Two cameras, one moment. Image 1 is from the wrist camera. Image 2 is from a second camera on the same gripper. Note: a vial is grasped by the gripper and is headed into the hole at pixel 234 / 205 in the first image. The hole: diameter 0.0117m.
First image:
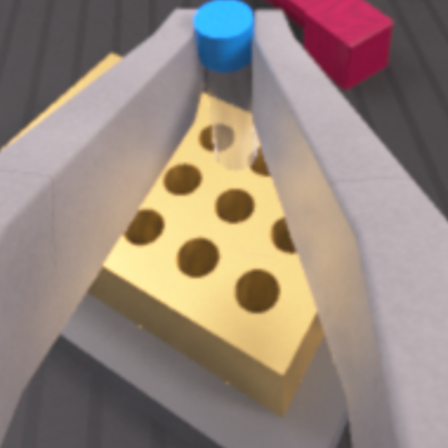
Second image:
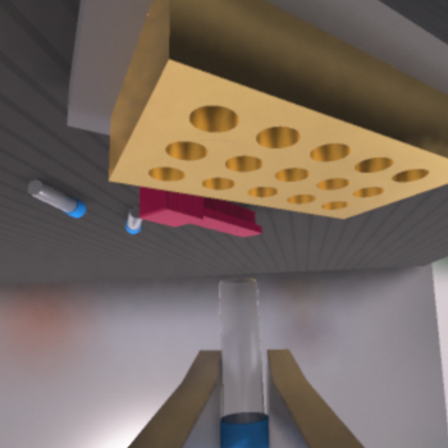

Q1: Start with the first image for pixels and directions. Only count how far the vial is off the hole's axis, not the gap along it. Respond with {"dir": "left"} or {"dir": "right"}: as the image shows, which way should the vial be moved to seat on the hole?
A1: {"dir": "left"}

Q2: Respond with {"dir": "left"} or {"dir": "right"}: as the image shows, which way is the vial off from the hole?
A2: {"dir": "right"}

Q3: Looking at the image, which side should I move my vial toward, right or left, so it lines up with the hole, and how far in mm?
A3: Left, 1.2 mm

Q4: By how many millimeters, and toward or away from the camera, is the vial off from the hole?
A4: 12.7 mm toward the camera.

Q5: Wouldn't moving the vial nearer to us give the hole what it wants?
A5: No

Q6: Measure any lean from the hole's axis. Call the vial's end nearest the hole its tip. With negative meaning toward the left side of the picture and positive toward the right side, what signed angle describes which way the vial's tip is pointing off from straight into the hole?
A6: +2°

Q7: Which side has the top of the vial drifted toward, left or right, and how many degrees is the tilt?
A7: Left, 2°
